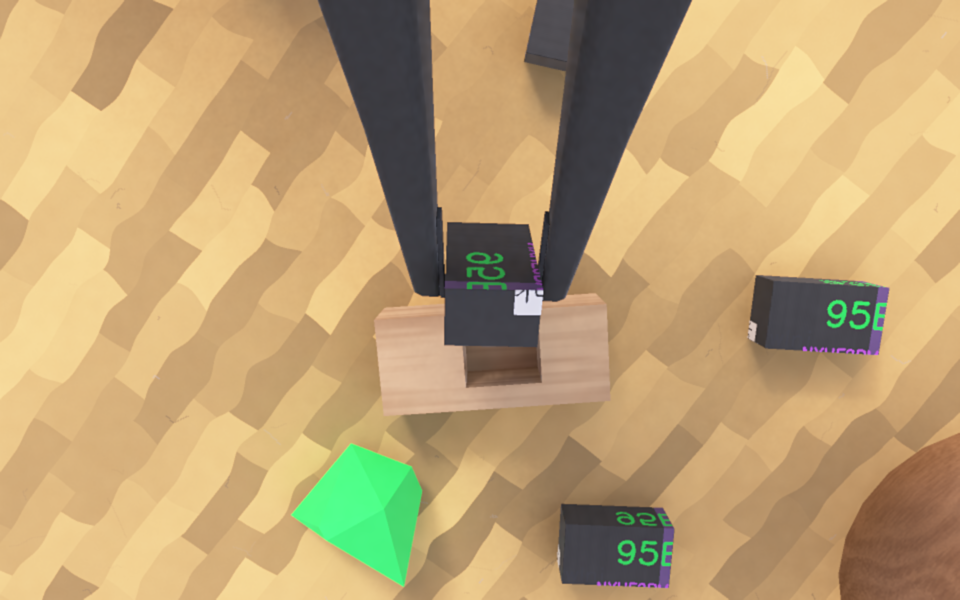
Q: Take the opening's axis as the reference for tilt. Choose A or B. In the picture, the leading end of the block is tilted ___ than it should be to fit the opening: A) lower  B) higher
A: B
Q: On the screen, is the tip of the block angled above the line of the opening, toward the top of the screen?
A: Yes
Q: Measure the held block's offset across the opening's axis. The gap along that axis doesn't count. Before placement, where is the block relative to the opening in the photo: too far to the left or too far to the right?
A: It's too far to the left.
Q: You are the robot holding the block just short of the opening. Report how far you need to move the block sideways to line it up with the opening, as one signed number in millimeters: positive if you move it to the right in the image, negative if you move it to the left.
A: +4.7 mm
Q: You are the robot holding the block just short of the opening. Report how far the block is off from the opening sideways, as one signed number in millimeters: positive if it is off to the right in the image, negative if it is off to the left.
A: -4.7 mm
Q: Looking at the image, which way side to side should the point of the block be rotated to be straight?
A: Right
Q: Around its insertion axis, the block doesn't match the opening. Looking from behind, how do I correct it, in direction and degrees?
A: Counter-clockwise by 6°
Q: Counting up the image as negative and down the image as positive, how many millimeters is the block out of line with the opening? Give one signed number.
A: -36.1 mm
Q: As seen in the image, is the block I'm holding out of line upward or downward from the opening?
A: upward
